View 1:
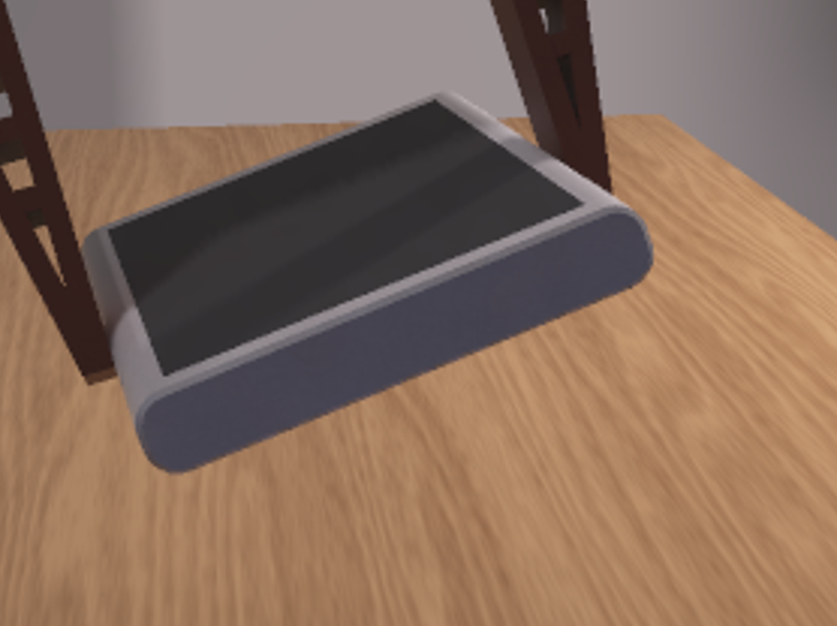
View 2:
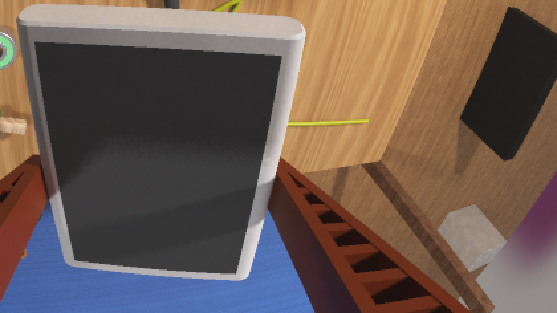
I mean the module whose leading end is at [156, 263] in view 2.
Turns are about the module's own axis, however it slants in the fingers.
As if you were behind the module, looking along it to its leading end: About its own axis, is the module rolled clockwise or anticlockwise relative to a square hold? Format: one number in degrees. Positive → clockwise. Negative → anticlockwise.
+5.4
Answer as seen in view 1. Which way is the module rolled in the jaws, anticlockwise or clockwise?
Anticlockwise
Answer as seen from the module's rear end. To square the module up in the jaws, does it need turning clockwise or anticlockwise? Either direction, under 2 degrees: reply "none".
Anticlockwise
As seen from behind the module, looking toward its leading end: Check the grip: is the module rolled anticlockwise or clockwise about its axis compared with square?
Clockwise
